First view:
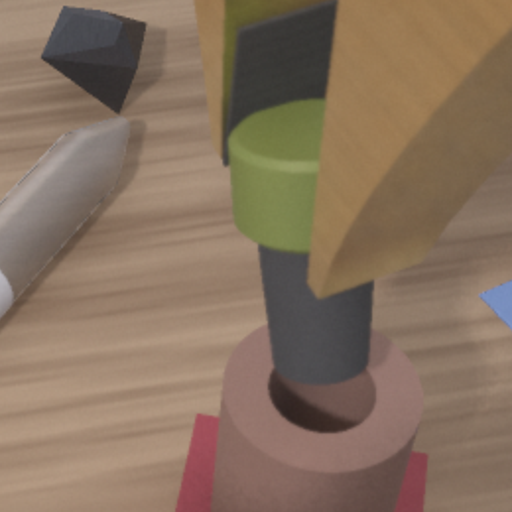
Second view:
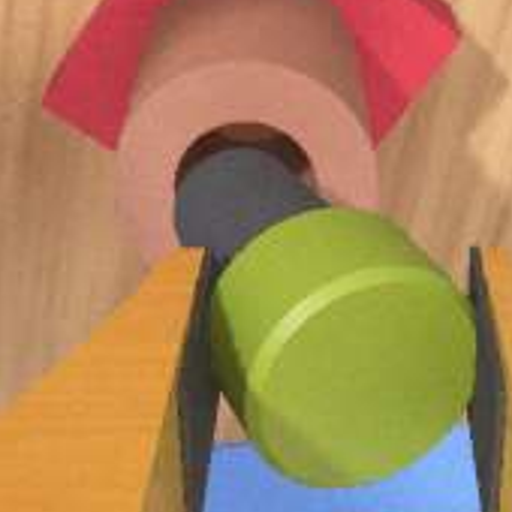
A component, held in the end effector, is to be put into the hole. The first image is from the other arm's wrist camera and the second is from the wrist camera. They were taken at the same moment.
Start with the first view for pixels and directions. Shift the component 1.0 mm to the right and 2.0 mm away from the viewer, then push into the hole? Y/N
No. Swing the component's back end 10.1° to the right and 17.6° toward the viewer, pivoting on its leading end. Then make that move, and slide it straight in.
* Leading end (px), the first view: (320, 358)
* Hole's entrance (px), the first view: (322, 389)
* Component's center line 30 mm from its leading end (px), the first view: (314, 173)
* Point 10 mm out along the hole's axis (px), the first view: (329, 348)
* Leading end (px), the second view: (235, 208)
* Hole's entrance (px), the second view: (245, 189)
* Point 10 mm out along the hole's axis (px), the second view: (244, 226)
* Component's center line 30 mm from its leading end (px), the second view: (343, 349)
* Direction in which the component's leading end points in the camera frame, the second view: [-0.38, -0.49, 0.78]
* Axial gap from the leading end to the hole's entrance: 9.7 mm
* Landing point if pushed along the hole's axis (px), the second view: (237, 173)
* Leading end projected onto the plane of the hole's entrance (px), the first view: (313, 398)

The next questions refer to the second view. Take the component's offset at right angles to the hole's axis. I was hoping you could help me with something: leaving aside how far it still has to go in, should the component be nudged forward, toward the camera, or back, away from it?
back

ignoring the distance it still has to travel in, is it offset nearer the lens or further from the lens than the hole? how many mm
nearer the lens, 1.9 mm
